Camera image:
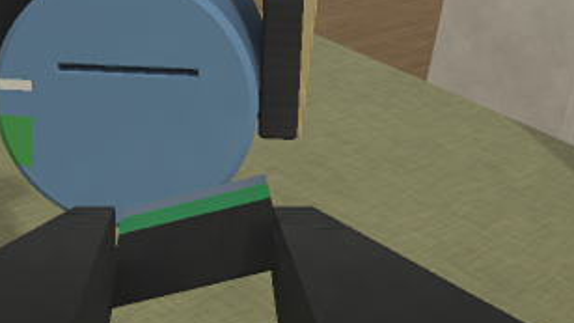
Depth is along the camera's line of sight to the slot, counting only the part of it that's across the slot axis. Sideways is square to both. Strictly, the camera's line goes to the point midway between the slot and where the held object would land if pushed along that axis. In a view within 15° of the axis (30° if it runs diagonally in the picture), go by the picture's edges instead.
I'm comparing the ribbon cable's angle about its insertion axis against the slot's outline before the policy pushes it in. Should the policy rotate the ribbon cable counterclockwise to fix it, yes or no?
No.
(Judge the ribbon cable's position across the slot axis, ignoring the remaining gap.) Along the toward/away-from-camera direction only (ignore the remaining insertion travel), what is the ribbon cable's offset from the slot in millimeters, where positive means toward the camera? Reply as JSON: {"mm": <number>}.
{"mm": -8}
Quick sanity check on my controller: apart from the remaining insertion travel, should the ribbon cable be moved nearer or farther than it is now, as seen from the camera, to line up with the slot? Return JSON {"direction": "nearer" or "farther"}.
{"direction": "nearer"}
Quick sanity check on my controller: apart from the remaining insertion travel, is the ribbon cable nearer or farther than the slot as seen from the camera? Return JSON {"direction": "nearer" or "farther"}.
{"direction": "farther"}
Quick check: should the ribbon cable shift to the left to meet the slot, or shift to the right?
It should shift to the left.
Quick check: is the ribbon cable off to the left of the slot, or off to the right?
It's off to the right.
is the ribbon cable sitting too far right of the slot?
yes
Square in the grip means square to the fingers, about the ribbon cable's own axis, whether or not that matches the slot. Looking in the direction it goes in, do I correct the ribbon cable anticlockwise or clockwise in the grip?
clockwise
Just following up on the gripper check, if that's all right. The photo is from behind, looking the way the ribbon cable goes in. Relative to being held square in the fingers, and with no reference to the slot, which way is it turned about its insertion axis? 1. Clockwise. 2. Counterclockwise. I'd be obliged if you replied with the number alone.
2
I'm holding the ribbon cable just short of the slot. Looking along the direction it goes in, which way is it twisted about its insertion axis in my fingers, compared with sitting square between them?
Counterclockwise
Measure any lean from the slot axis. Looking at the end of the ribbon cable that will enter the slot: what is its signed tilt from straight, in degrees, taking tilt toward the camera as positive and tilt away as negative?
-3°
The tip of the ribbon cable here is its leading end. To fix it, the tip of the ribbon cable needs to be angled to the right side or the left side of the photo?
It needs to be angled to the right side.
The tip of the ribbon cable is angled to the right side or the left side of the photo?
It is angled to the left side.
